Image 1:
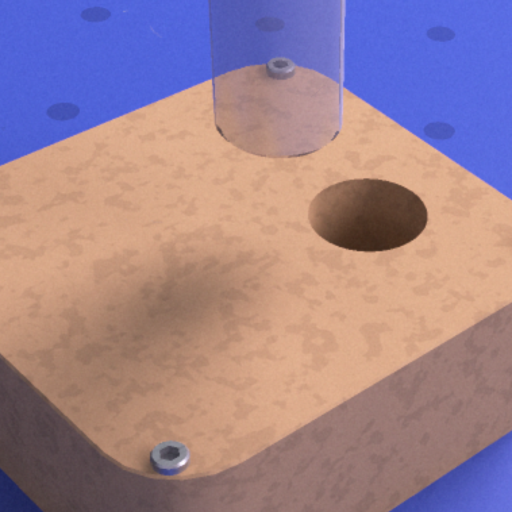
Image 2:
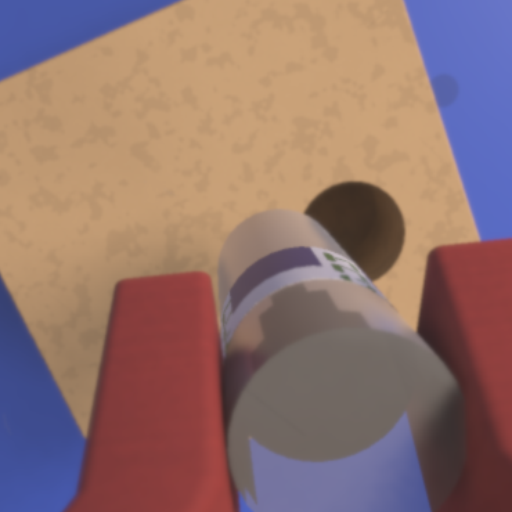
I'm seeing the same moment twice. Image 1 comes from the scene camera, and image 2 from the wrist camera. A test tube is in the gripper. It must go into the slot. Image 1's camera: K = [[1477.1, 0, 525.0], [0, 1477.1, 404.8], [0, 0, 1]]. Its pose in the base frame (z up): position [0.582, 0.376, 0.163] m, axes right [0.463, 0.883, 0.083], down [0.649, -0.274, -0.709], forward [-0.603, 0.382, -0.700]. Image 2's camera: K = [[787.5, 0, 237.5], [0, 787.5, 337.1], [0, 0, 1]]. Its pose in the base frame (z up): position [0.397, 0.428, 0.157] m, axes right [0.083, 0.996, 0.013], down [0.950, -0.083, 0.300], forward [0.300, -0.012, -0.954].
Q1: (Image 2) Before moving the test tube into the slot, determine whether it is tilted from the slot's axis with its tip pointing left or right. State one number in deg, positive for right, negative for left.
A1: -1
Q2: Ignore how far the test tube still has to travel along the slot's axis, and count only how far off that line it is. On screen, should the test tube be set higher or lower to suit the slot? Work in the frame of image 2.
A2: higher
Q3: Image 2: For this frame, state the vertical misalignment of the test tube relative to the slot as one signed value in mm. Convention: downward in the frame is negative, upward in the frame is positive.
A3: -1.4 mm
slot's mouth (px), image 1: [368, 214]
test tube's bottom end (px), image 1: [278, 125]
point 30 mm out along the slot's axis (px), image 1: [370, 34]
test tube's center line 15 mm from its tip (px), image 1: [277, 26]
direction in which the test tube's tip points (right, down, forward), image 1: [-0.10, 0.72, 0.69]
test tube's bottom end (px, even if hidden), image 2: [277, 268]
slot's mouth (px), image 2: [351, 235]
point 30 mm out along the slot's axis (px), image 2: [387, 276]
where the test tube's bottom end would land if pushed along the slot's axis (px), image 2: [270, 243]
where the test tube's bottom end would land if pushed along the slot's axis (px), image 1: [283, 235]
